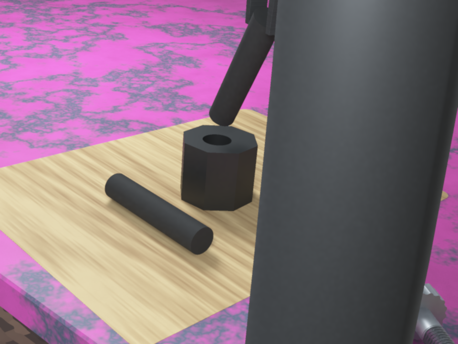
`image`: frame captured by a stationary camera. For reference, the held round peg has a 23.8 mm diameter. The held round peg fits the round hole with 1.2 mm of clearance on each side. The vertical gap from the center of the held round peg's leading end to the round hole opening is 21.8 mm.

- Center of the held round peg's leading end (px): [221, 115]
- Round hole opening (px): [217, 139]
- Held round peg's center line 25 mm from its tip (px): [230, 97]
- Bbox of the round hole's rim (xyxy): [202, 134, 231, 145]
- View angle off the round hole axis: 68°
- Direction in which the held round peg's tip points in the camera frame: [-0.31, 0.56, 0.77]
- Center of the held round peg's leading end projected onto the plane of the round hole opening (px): [219, 138]
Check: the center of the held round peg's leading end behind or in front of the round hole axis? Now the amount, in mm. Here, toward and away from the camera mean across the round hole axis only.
Unclear from this view: probably between 0.0 mm and 10.0 mm behind. A closer look or another angle would help.
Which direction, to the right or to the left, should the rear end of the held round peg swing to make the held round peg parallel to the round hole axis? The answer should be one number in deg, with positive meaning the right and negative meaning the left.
-14
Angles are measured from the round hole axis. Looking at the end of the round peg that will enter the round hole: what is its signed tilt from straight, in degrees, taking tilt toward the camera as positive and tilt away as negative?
-28°
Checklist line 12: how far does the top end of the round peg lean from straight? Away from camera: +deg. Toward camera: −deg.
-28°
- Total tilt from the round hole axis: 31°
